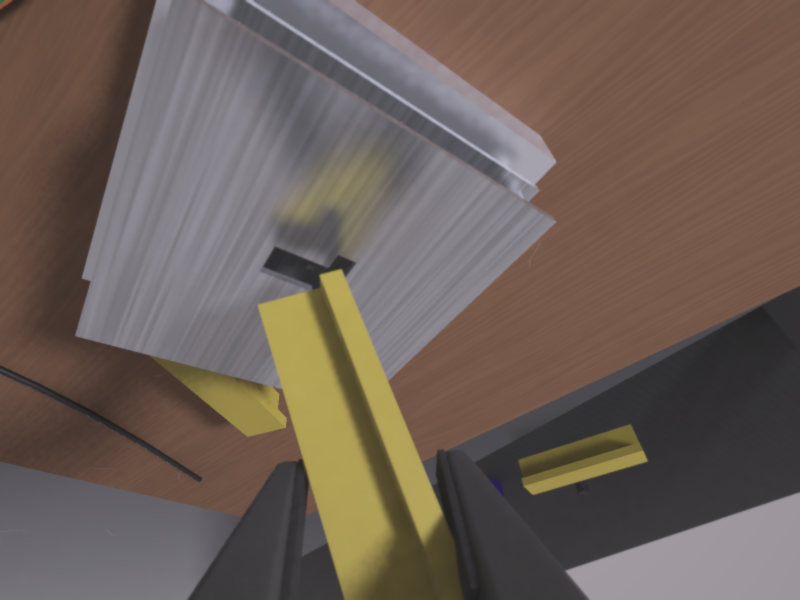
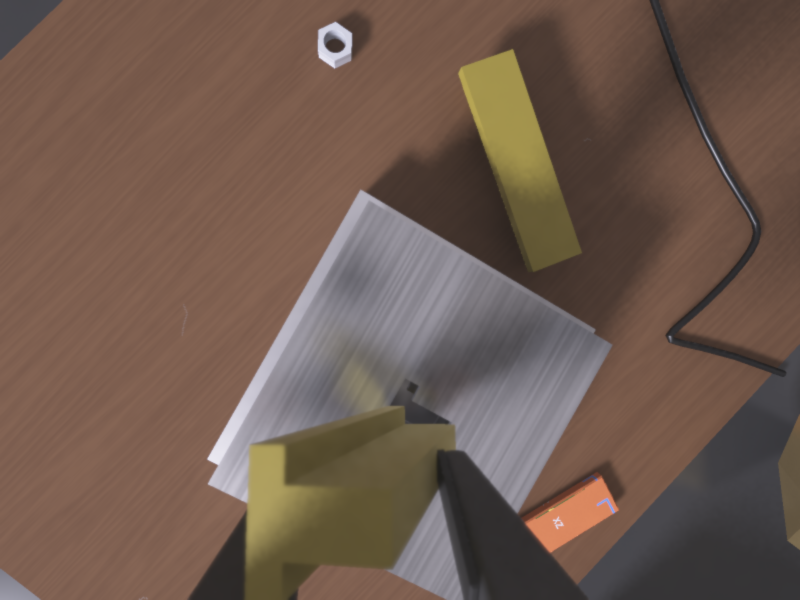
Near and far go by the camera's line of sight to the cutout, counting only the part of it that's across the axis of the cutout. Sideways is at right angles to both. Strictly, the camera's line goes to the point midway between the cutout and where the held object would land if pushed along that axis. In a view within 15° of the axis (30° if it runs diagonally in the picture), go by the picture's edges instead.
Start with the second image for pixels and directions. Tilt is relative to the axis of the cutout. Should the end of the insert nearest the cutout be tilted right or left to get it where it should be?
left

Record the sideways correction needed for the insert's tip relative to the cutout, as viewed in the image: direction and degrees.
Left, 12.2°

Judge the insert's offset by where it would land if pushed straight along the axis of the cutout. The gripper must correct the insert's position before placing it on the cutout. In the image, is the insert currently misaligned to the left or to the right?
To the left

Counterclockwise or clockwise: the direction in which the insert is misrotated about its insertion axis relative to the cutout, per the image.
counterclockwise

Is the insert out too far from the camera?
Yes

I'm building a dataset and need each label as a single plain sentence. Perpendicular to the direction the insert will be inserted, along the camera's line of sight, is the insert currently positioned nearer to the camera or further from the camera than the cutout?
It is positioned further from the camera.

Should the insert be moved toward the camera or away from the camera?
toward the camera

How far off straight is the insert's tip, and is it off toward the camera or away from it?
17.7°, away from the camera
